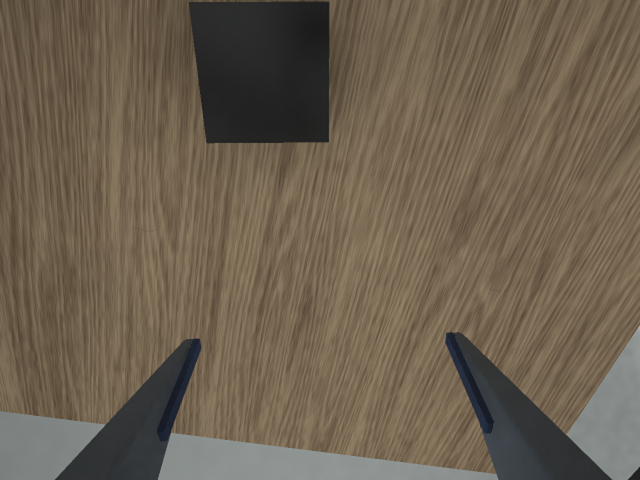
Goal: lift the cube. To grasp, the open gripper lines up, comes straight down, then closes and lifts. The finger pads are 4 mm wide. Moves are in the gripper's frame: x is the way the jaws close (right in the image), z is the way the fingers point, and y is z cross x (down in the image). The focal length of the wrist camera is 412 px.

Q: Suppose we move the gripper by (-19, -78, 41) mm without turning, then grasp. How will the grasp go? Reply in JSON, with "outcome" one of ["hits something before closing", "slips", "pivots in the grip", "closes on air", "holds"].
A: {"outcome": "holds"}
